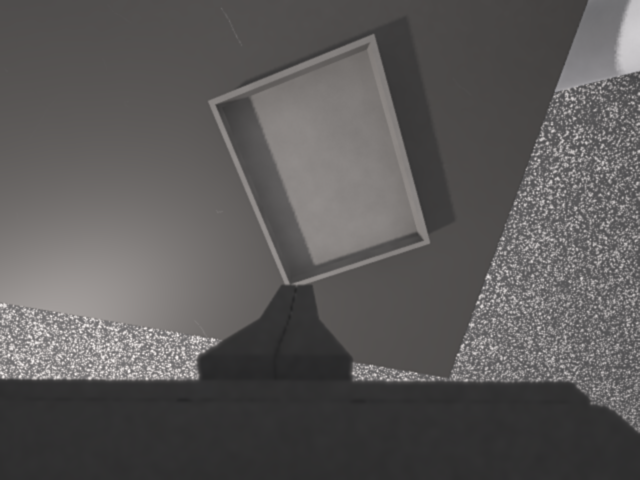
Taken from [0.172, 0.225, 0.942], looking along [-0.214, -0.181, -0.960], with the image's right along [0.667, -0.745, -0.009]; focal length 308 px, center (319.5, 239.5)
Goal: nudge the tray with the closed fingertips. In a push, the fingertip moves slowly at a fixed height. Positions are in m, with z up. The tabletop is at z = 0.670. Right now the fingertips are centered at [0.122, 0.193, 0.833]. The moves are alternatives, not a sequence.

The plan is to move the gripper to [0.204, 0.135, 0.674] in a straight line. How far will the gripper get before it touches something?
About 0.170 m

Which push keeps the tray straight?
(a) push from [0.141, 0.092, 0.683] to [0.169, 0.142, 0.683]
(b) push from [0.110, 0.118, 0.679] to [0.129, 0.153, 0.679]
(b)

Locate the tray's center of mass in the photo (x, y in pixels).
[325, 175]

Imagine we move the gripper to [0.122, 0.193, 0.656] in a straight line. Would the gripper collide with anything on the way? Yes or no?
Yes

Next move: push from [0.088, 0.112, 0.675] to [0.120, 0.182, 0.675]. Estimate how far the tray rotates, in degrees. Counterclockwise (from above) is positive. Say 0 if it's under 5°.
-10

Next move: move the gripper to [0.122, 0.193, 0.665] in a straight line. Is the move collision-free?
No

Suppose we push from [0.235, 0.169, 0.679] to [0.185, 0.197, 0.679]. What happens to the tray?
It slides along with almost no turn.

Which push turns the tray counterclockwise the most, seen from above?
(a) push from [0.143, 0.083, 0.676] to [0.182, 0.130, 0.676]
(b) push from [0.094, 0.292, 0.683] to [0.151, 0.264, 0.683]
(a)
